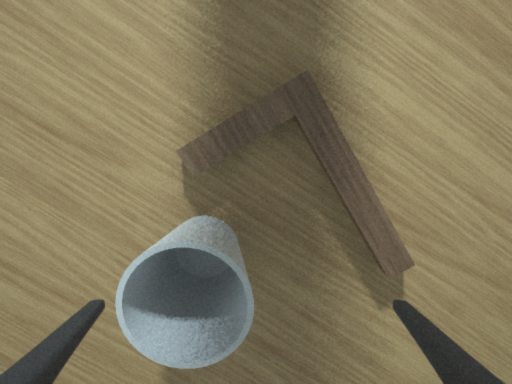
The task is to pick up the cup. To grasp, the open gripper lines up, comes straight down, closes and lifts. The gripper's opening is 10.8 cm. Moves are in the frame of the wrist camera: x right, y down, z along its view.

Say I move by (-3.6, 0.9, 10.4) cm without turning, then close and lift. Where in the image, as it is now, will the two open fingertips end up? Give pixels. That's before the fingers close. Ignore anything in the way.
(110, 271) and (279, 271)

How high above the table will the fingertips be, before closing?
6.0 cm

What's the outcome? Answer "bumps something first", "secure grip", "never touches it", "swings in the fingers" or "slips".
secure grip

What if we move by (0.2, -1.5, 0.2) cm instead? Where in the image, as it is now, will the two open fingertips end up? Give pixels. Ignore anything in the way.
(111, 262) and (395, 263)

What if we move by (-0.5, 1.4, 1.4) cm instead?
(104, 328) and (368, 328)

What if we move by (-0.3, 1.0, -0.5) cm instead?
(92, 335) and (389, 335)

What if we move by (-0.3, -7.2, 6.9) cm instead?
(148, 137) and (344, 139)

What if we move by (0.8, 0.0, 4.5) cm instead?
(157, 277) and (378, 278)

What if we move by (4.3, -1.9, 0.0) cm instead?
(220, 252) and (507, 253)

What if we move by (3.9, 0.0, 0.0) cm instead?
(208, 304) and (494, 304)
